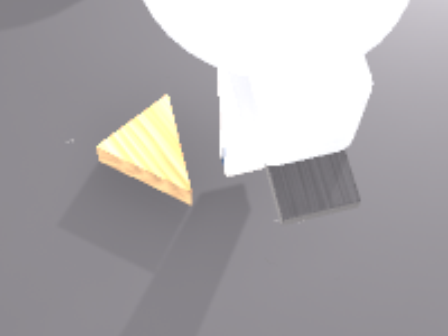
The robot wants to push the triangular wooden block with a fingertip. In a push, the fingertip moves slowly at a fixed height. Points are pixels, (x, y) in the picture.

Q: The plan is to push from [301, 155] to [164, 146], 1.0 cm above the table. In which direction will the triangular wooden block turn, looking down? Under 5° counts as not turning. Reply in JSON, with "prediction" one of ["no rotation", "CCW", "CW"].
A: {"prediction": "no rotation"}

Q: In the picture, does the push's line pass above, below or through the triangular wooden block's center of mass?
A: Through it

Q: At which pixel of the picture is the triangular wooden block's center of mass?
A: [152, 150]
